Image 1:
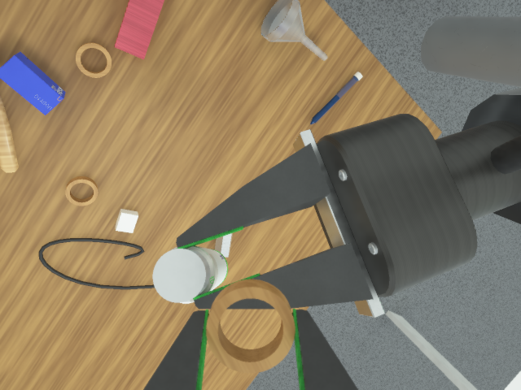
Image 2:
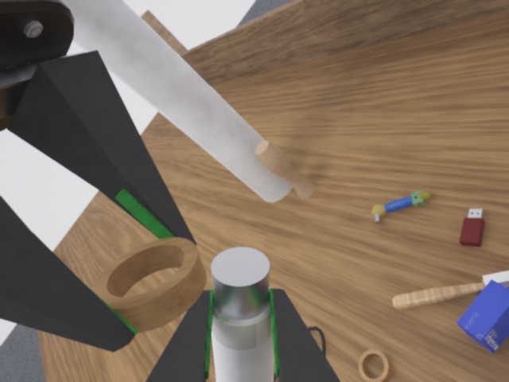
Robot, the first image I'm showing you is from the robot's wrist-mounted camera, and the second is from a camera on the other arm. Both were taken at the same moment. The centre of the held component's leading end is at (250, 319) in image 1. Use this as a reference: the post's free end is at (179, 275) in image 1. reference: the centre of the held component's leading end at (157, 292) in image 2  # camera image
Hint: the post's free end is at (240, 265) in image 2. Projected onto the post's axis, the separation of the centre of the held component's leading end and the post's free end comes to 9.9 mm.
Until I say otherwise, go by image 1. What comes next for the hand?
Swing the held component's tail end 14 deg up in the image, pivoting on its leading end. Move the held component 2.92 cm left and 1.58 cm up in the image. Then guide it straight on.
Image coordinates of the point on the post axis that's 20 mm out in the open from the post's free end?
(168, 277)
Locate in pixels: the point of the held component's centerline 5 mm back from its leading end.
(250, 325)
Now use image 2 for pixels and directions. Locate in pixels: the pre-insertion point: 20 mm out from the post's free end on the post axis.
(238, 220)
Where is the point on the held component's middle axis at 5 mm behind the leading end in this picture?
(151, 279)
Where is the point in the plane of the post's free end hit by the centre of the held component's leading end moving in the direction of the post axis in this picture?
(161, 315)
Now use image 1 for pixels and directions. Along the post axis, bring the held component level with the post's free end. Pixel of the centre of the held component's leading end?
(250, 315)
